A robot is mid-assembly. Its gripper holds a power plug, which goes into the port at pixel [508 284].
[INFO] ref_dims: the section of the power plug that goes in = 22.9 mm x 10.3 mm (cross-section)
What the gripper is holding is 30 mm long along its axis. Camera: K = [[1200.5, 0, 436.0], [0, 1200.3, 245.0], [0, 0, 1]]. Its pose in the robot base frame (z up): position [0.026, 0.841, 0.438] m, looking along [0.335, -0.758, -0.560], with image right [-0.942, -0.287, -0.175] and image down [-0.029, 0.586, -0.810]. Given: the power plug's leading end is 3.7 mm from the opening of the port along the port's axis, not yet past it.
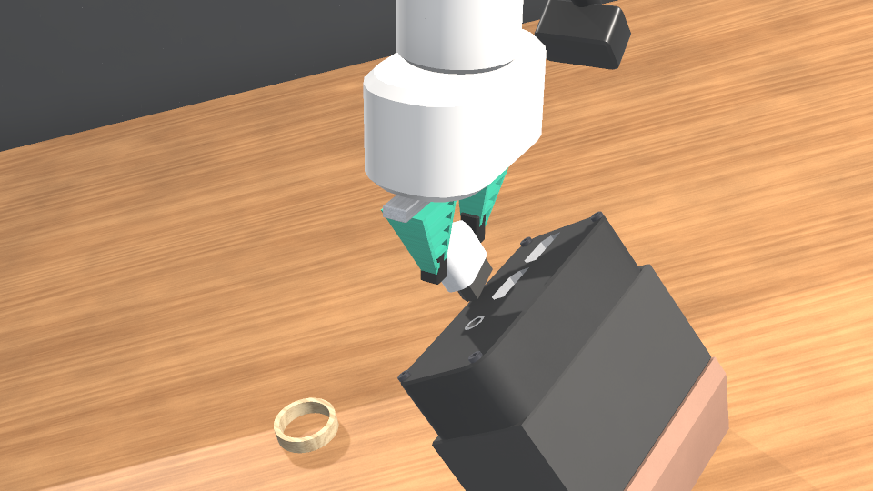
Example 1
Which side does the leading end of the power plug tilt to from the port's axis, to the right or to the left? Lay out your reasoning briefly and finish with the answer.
Leading end at [476, 286]
20 mm back along its center line: [456, 254]
If it were straight, that would be at [453, 253]
The difference has a component of 1.4 px to the right
At about 2.12 px/mm, that's 1.4 / 2.12 = 0.7 mm
Its tail end leans asin(0.7 / 20) = 2° that way, so its leading end points to the left
Final answer: left
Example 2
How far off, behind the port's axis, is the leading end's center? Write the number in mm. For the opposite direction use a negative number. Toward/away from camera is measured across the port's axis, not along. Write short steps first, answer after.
Leading end at [476, 286], port at [508, 284]
Gap along the axis ≈ 3.7 mm
Pushed straight in, it lands at [481, 292]
Its miss has a component of 8.9 px away from the viewer
Scale that way ≈ 0.56 px/mm
Offset = 8.9 / 0.56 = 15.9 mm
Final answer: 15.9
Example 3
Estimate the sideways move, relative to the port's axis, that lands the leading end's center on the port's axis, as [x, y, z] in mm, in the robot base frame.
[-16.5, 5.7, 10.2]
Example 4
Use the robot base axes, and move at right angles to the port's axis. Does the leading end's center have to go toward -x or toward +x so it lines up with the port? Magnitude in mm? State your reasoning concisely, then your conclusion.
Move to the right ≈ 12.8 mm, along [-0.76, -0.56, 0.33]
Move away from the viewer ≈ -15.7 mm, along [0.43, -0.82, -0.38]
x: 12.8 × -0.76 + -15.7 × 0.43 = -16.5 mm
Final answer: -x, 16.5 mm
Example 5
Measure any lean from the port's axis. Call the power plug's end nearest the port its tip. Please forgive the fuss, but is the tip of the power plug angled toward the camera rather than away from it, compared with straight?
No
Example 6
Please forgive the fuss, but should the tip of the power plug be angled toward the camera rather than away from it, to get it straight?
Yes
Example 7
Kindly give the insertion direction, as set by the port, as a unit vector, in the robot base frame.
[-0.48, 0.15, -0.86]
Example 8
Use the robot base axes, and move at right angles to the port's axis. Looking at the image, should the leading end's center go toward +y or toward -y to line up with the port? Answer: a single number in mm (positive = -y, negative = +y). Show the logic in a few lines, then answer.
Move to the right ≈ 12.8 mm, along [-0.76, -0.56, 0.33]
Move away from the viewer ≈ -15.7 mm, along [0.43, -0.82, -0.38]
y: 12.8 × -0.56 + -15.7 × -0.82 = 5.7 mm
Final answer: -5.7
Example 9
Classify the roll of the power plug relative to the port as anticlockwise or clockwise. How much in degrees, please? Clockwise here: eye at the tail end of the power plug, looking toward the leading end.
anticlockwise, 12 degrees
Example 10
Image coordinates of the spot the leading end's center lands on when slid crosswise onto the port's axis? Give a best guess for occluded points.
[504, 278]
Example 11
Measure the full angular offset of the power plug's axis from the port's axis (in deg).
11 degrees
